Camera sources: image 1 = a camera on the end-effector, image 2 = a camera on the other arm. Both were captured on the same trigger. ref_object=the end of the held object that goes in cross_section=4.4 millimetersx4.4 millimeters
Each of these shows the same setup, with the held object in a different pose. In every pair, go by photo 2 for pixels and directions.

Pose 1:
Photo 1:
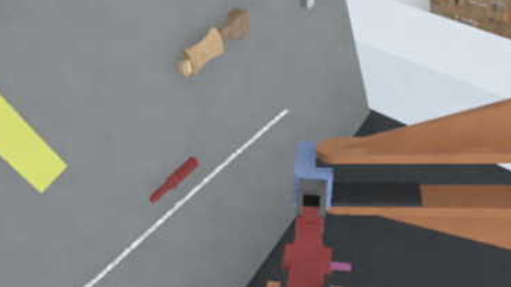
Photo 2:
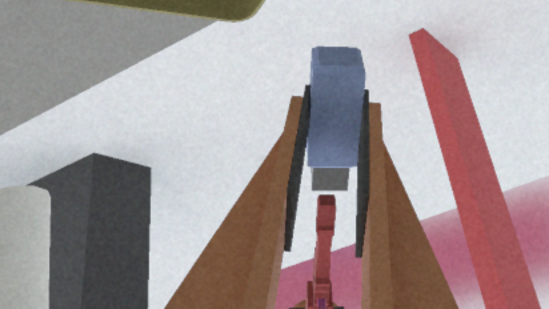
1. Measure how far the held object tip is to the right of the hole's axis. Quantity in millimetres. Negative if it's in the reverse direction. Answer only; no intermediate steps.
0
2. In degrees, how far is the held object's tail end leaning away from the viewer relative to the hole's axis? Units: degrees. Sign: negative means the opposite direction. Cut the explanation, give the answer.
0
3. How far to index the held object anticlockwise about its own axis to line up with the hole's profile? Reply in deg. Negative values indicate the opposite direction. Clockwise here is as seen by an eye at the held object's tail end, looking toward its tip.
0
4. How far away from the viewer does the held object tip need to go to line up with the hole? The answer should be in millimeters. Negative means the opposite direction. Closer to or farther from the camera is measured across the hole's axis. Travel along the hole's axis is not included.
0
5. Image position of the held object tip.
(327, 199)

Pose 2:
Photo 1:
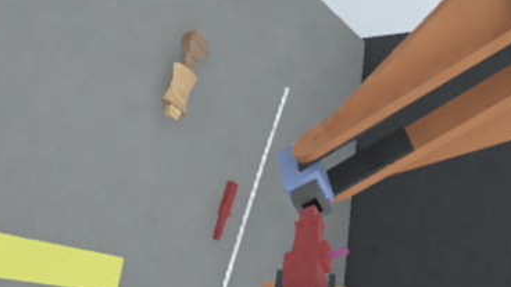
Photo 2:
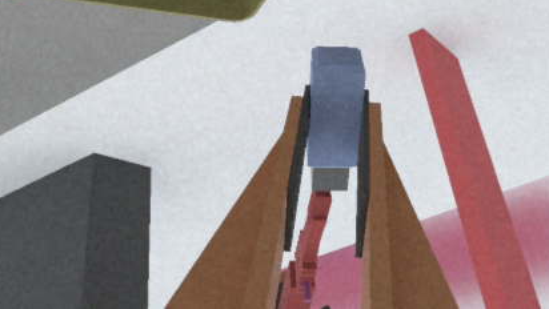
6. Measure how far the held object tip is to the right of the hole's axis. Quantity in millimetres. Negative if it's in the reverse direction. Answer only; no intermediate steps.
-1
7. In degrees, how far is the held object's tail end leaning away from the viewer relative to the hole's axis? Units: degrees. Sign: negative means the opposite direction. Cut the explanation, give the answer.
+6
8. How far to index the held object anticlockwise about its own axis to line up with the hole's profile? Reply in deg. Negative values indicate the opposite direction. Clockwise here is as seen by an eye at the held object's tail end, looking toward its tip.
+4
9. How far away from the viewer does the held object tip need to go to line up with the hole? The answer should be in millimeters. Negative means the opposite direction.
0
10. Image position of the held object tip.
(323, 190)

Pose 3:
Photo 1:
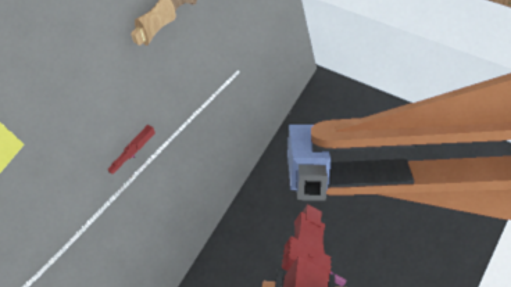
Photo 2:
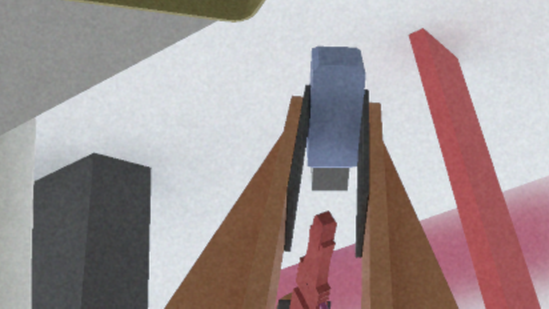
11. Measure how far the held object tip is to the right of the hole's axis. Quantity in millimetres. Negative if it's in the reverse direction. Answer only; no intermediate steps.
0
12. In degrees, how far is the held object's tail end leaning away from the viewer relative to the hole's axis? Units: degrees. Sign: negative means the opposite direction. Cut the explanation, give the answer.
+6
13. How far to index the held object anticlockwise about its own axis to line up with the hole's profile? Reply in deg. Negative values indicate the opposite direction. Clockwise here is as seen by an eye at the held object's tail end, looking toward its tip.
+27
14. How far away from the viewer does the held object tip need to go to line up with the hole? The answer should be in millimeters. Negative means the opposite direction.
-2
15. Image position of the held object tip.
(326, 217)

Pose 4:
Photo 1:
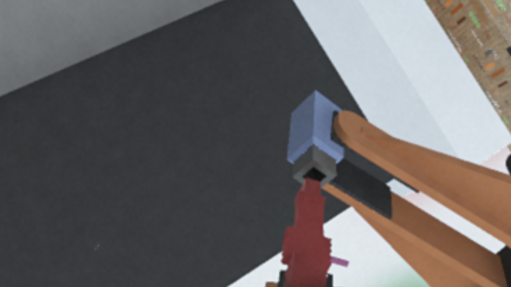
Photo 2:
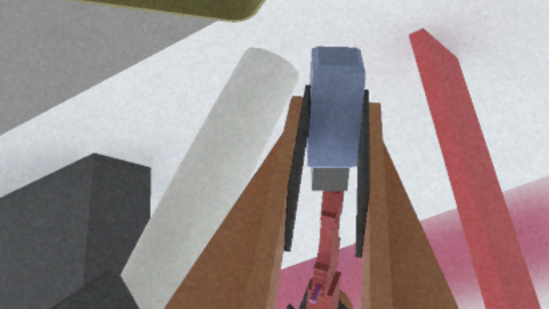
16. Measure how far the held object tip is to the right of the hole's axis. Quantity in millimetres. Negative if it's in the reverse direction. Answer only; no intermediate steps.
+1
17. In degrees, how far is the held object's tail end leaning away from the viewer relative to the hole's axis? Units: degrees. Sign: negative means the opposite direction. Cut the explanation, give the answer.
+1
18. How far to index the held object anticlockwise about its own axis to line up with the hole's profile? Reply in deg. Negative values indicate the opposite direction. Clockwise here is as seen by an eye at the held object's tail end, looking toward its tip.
-21
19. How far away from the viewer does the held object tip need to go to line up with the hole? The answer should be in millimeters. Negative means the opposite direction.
0
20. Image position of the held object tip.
(334, 186)

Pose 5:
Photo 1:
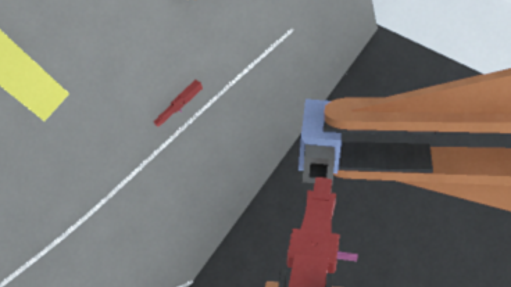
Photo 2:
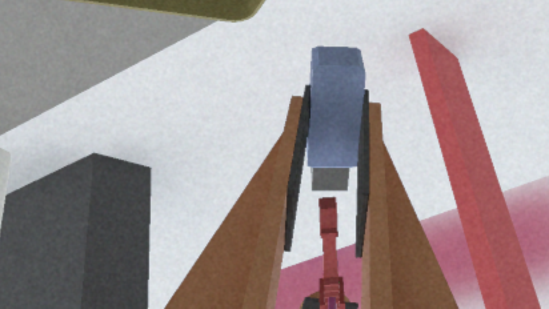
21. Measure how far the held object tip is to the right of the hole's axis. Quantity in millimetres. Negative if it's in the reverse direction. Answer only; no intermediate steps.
0
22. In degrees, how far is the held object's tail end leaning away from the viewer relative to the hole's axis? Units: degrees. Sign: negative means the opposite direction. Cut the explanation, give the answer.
+4
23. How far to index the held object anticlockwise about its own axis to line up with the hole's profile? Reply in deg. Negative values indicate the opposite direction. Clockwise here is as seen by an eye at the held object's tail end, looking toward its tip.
-1
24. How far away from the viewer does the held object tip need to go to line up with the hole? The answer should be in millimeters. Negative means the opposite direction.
+2
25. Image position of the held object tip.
(327, 202)
